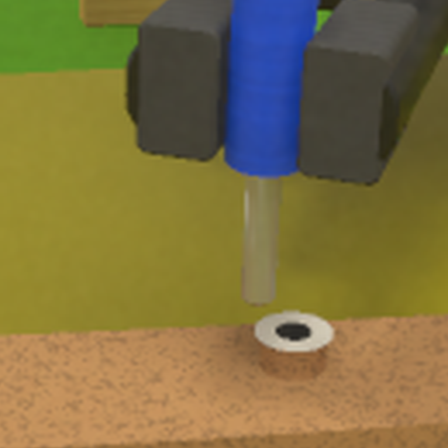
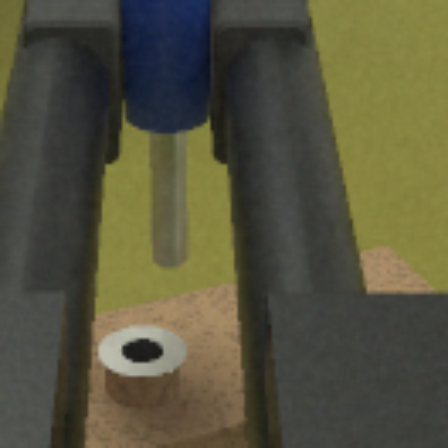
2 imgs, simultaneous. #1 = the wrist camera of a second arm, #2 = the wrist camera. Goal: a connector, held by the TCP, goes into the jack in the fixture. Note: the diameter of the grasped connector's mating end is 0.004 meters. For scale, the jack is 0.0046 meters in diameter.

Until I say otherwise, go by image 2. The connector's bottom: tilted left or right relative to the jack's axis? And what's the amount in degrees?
1° right
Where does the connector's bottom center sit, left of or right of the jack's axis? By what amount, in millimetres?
3 mm right
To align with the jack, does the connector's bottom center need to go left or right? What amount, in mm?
3 mm left
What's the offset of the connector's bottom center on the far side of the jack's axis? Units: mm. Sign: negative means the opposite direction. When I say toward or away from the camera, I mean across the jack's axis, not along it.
6
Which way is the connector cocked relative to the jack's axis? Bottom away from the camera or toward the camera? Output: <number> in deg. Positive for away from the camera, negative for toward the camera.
-1
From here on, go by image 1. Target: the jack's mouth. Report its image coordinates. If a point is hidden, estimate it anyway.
[293, 331]
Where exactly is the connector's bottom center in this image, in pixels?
[257, 300]
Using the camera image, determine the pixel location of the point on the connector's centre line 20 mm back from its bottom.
[265, 143]
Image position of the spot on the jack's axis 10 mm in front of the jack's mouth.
[297, 258]
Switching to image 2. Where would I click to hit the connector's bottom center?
[170, 262]
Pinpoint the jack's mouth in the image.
[142, 351]
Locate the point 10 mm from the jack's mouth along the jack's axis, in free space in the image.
[141, 271]
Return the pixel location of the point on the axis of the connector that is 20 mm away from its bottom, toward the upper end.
[167, 97]
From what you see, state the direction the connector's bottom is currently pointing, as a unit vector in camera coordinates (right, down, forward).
[0.02, 0.92, 0.38]
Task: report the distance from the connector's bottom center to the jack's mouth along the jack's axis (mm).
7
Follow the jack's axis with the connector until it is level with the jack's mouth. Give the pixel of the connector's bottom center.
[170, 318]
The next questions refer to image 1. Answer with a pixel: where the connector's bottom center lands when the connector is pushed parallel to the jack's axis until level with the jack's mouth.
[256, 353]
